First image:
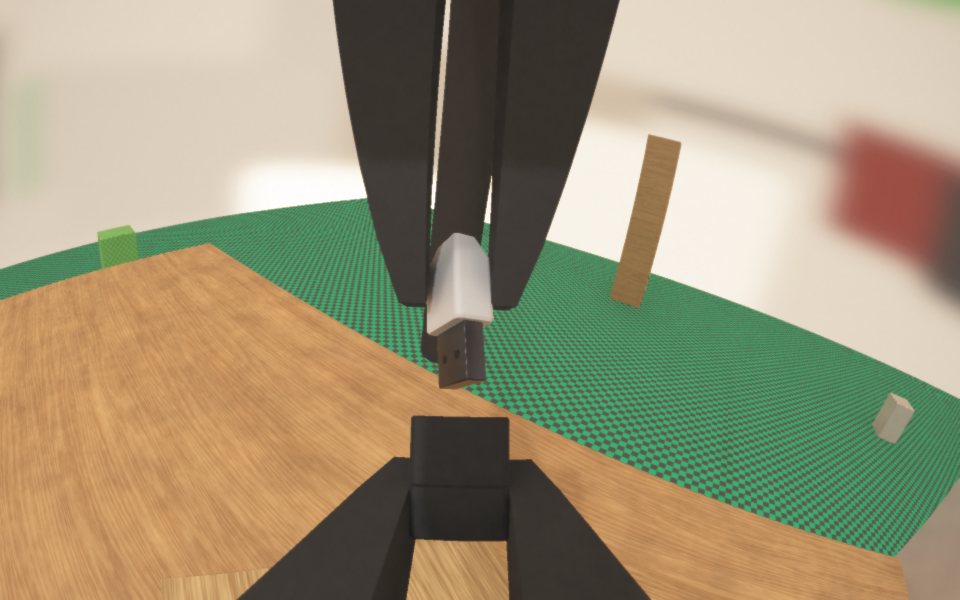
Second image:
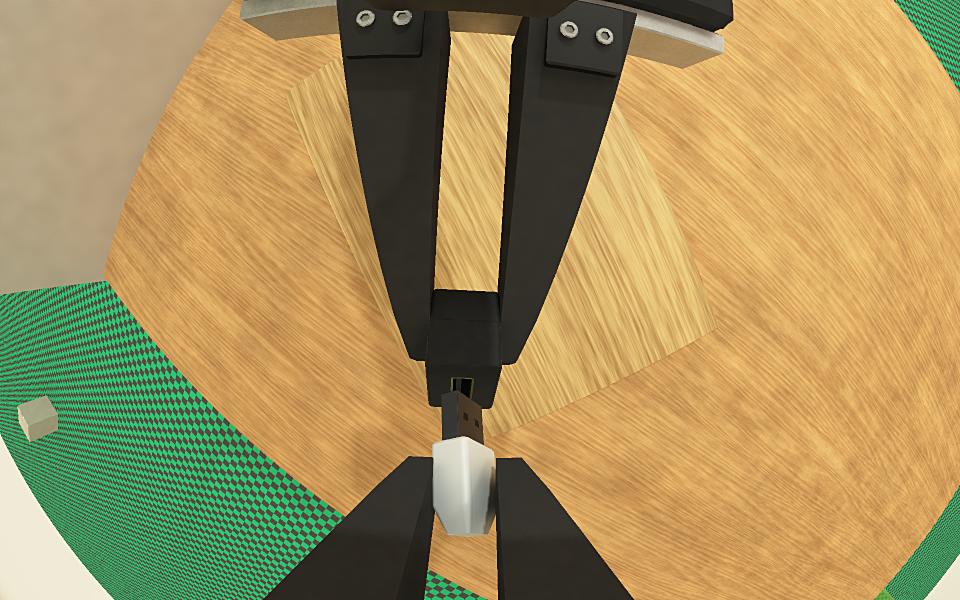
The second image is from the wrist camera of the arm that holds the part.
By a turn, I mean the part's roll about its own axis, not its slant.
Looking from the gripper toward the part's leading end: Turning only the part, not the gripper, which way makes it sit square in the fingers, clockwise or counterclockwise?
clockwise
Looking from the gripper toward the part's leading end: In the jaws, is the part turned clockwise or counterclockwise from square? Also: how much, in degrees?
counterclockwise, 28°
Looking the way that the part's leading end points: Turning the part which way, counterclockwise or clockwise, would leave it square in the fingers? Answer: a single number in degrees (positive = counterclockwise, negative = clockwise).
-28
